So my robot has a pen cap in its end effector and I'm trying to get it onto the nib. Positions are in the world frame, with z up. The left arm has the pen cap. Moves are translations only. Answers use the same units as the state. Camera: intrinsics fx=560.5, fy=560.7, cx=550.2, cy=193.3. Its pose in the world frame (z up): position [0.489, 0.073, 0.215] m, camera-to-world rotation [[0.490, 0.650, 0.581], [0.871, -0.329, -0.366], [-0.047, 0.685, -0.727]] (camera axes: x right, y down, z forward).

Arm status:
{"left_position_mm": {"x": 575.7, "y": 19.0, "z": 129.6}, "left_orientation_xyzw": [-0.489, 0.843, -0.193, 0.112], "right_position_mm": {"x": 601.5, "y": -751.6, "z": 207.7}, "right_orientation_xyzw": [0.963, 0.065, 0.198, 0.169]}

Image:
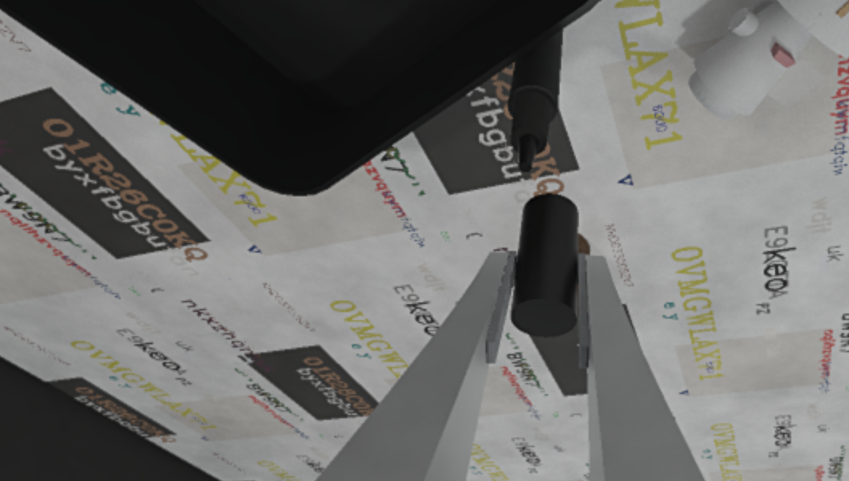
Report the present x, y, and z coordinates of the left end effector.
{"x": 575.7, "y": 19.0, "z": 129.6}
